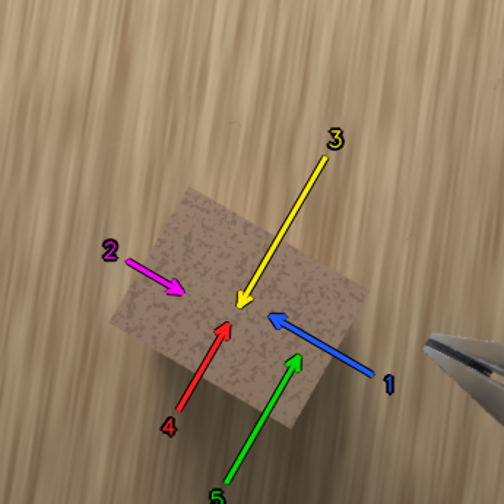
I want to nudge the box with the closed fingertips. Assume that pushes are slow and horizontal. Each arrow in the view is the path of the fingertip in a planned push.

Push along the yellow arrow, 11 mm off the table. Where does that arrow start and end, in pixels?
From (325, 157) to (239, 305)

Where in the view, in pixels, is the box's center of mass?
(243, 298)

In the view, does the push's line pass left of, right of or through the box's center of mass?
Through it

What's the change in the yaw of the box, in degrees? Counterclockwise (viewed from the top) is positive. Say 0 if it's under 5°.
0
